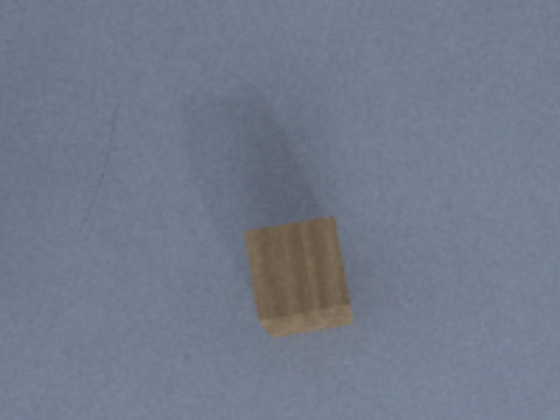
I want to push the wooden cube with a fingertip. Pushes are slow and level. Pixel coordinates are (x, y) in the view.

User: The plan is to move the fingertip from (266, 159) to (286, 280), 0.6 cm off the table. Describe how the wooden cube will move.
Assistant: It slides, and turns counterclockwise by about 60° (seen from above).
